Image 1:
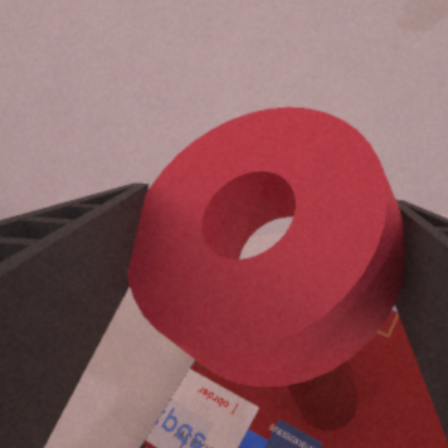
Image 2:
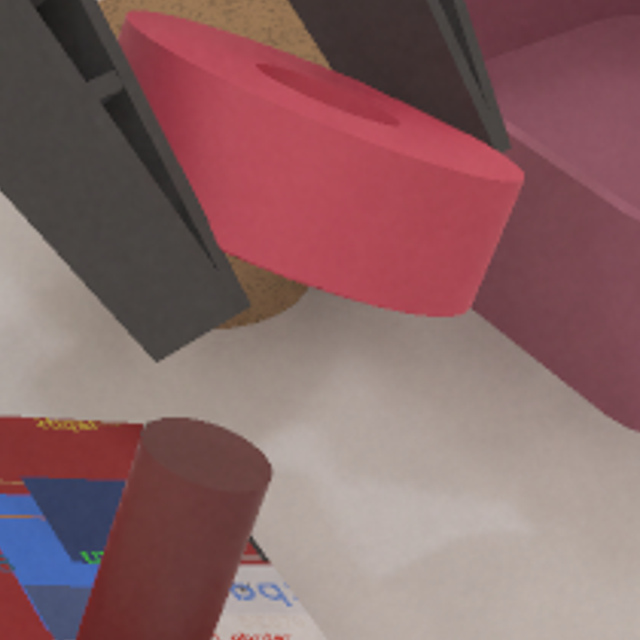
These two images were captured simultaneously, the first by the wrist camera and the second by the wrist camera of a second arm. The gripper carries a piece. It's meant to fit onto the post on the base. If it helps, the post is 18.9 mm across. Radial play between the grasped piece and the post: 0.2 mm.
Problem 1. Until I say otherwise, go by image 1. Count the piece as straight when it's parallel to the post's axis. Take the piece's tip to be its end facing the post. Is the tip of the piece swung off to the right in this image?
Yes.
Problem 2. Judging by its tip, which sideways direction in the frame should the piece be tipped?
Left
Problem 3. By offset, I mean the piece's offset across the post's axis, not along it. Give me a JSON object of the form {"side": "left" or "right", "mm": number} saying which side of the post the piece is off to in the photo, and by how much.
{"side": "right", "mm": 1.6}
